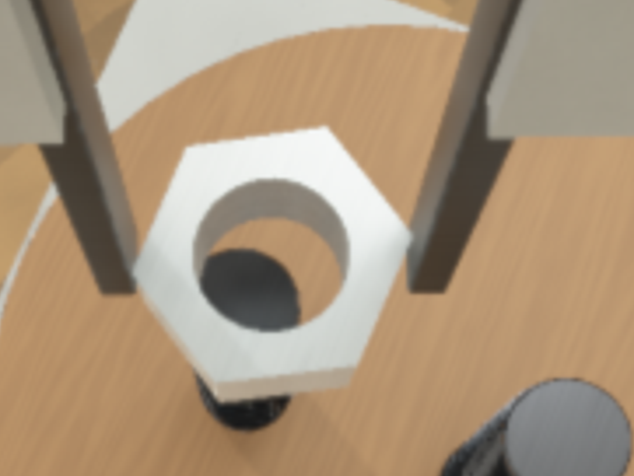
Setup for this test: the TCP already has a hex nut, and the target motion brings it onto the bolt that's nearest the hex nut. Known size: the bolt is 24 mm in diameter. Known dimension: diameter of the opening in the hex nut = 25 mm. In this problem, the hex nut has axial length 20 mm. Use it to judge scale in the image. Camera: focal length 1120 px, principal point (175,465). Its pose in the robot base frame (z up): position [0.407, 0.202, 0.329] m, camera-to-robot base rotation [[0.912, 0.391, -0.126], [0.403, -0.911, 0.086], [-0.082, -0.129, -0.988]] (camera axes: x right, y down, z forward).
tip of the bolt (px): (238,305)
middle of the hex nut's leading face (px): (270,287)
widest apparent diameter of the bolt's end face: 116 px
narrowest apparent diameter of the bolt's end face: 112 px
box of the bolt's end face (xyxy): [181, 249, 297, 362]
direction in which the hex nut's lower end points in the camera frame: [0.08, 0.09, 0.99]
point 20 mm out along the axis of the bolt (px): (235,273)
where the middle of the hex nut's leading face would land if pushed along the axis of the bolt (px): (270,306)

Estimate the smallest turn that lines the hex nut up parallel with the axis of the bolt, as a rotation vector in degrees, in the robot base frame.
[-2, -1, 0]

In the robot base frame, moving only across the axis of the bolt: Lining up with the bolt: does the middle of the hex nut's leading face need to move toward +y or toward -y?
-y

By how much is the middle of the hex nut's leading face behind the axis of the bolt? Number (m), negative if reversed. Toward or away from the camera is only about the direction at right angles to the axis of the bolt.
-0.001

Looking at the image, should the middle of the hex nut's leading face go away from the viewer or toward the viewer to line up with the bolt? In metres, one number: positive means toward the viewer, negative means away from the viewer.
-0.001

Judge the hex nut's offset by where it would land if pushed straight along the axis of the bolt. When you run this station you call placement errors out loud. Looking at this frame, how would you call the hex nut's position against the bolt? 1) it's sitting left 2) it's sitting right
2

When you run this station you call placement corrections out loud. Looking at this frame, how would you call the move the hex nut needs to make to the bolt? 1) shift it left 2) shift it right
1

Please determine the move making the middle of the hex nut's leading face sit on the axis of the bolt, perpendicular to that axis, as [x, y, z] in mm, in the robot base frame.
[-5.5, -2.1, 0.0]
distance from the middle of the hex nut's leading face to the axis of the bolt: 0.006 m
